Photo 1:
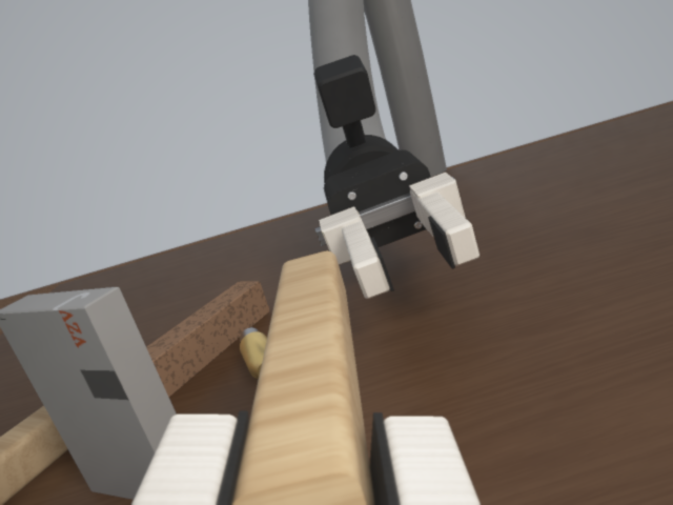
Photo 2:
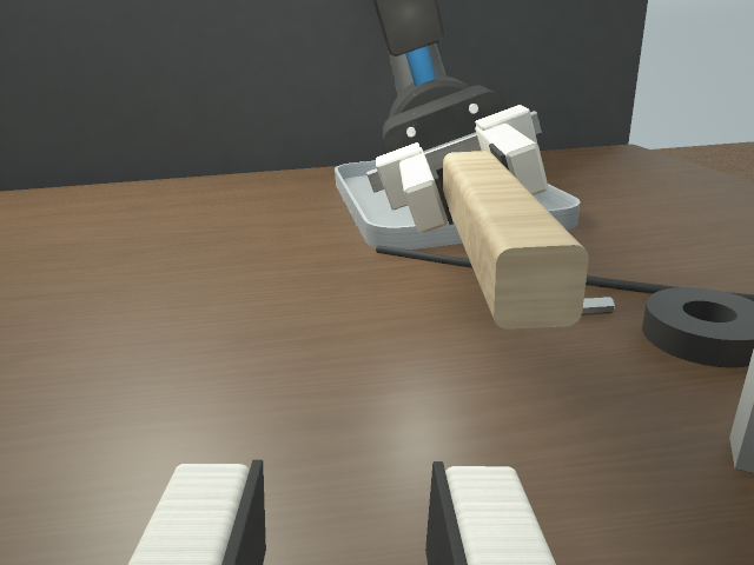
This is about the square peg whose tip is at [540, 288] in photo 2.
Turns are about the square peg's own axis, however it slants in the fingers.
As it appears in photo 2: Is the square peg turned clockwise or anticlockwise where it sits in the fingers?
clockwise

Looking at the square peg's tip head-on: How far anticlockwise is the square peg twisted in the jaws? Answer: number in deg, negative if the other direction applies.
-17
